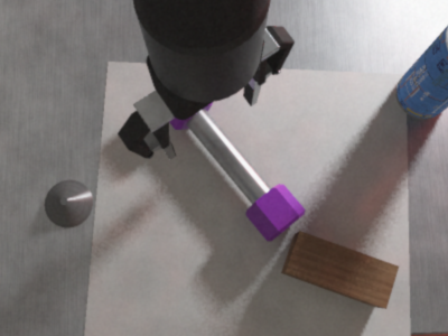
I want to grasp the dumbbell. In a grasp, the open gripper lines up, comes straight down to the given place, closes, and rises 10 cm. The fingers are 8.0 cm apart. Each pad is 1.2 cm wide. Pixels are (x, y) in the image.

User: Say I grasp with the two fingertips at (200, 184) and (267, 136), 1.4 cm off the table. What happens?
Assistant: It's held firmly, and lifts cleanly.
